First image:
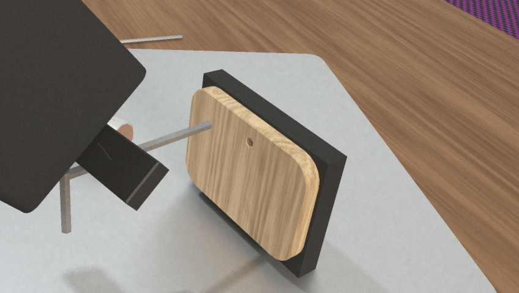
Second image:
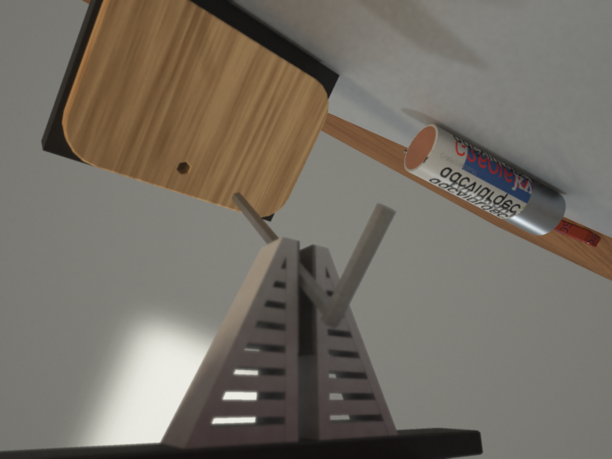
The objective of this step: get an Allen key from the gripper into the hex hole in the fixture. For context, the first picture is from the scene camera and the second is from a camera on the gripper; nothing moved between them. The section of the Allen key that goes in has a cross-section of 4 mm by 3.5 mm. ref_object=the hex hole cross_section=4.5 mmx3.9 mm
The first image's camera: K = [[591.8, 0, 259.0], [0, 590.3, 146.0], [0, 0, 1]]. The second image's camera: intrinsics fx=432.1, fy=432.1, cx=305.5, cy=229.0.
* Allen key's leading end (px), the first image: [209, 124]
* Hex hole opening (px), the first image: [249, 142]
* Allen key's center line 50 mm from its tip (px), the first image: [113, 158]
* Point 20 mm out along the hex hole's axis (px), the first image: [212, 155]
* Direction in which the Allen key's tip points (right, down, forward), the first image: [0.68, -0.29, 0.68]
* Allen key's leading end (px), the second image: [237, 197]
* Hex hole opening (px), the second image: [183, 168]
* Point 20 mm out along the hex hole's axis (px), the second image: [203, 188]
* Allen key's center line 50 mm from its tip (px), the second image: [294, 267]
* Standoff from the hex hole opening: 8.8 mm
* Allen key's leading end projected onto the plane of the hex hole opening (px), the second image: [227, 188]
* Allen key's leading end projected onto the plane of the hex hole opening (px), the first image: [225, 120]

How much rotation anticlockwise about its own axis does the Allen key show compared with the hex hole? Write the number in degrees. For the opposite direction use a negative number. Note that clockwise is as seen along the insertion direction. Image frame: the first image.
3

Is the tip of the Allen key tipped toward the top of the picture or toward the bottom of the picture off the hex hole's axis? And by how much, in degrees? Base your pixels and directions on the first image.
Up, 3°

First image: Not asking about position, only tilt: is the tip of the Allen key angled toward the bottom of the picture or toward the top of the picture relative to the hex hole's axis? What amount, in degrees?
Up, 3°

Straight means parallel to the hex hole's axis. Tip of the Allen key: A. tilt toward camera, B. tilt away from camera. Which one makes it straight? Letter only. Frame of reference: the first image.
A

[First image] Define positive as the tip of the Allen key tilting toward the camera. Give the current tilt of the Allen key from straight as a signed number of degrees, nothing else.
-6

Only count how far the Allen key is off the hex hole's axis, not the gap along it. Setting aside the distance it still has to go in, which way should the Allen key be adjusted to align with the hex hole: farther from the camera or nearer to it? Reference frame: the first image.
Nearer
